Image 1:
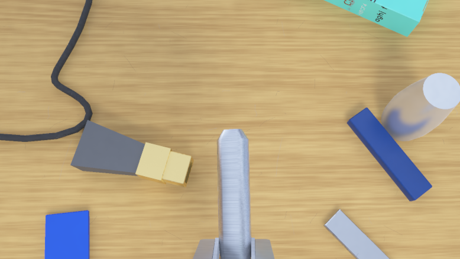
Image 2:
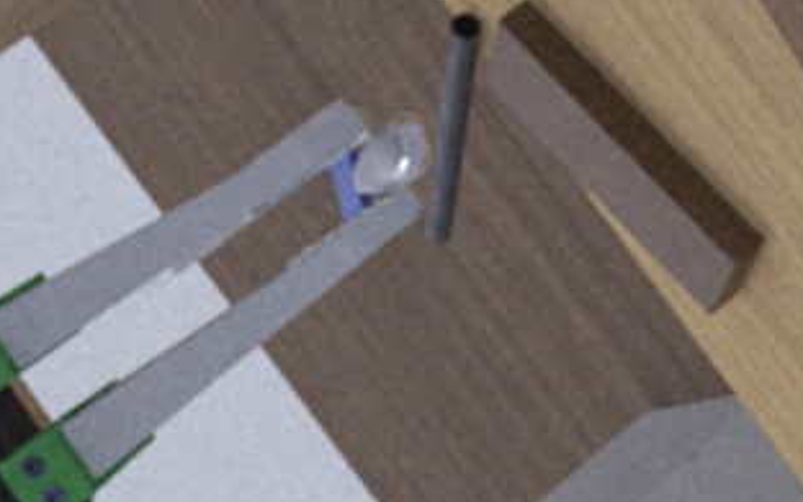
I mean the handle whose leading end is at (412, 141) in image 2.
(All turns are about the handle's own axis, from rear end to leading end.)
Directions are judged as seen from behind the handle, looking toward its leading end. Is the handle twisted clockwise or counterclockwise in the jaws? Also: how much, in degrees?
20° counterclockwise
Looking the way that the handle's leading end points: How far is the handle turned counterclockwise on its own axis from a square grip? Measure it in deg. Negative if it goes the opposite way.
20
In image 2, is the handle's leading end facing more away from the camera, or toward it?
toward
